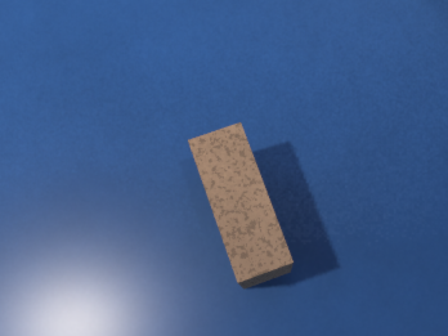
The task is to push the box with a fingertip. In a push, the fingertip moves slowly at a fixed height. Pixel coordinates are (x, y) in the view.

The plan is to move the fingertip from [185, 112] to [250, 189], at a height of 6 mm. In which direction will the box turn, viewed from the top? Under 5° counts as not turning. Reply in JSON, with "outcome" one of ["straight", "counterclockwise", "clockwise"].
{"outcome": "clockwise"}
